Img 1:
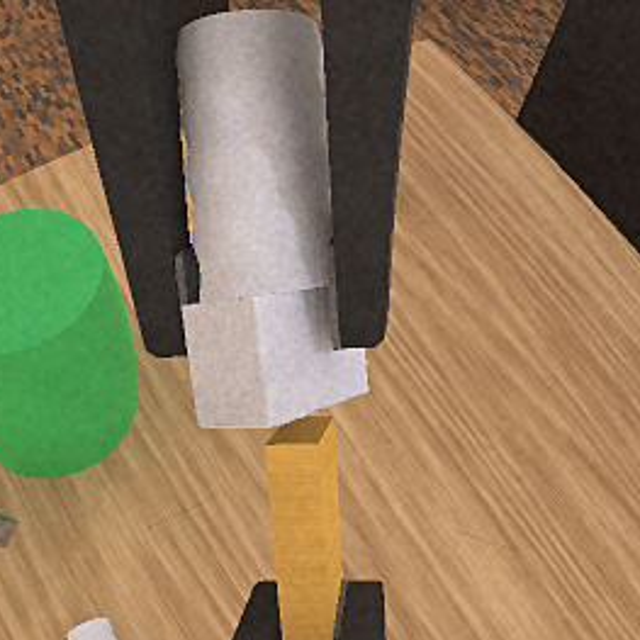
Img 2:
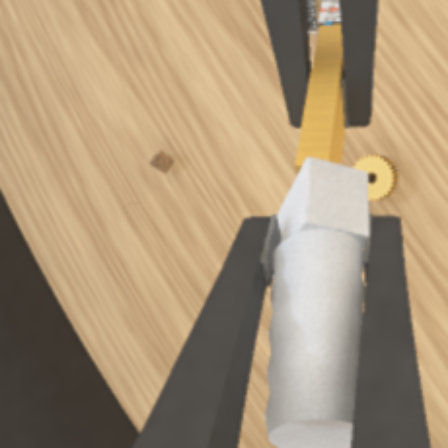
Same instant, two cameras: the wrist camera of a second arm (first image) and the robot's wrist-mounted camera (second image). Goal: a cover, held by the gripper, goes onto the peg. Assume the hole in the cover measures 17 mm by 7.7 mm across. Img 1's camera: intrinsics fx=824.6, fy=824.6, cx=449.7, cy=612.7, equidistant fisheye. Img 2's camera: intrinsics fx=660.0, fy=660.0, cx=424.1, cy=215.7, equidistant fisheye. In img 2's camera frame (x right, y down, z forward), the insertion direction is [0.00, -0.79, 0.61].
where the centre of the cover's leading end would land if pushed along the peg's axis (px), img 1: x=288, y=434
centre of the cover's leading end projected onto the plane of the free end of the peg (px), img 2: x=321, y=182
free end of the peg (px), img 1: x=301, y=429
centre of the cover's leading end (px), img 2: x=319, y=195
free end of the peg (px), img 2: x=316, y=190
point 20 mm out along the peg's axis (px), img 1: x=295, y=290
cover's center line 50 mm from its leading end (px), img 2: x=316, y=416
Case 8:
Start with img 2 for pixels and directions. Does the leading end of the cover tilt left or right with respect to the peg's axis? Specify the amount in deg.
left, 4°
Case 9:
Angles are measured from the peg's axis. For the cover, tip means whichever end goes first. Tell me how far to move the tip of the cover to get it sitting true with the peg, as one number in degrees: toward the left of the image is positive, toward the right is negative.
-4°
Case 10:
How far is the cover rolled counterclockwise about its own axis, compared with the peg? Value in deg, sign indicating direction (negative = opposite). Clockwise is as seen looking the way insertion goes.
-28
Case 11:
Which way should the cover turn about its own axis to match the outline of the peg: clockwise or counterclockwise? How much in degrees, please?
counterclockwise, 28°
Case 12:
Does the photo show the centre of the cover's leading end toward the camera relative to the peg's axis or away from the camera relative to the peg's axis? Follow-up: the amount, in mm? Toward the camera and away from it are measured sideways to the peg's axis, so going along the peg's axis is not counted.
toward, 2.8 mm
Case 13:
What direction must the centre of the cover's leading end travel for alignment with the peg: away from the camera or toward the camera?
away
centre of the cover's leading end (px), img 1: x=286, y=408
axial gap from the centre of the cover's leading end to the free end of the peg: 3.7 mm
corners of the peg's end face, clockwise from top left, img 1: x=287, y=417, x=334, y=415, x=318, y=443, x=265, y=445
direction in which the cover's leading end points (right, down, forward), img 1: [0.07, 0.90, 0.43]
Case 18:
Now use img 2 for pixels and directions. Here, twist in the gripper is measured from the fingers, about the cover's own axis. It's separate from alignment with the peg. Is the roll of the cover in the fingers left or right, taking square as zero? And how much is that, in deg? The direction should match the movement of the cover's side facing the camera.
right, 28°
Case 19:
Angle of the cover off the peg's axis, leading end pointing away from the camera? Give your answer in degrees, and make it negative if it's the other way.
0
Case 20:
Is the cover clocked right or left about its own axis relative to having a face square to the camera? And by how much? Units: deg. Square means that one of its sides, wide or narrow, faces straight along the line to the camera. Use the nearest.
right, 19°
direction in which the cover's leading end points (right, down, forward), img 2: [-0.07, -0.80, 0.60]
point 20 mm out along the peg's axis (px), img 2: x=307, y=264
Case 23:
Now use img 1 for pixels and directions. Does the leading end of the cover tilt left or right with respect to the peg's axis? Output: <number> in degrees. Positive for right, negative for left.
4
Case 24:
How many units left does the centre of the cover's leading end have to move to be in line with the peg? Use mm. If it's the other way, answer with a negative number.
-2.0
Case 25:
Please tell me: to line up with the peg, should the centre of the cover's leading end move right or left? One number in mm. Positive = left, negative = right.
-2.0
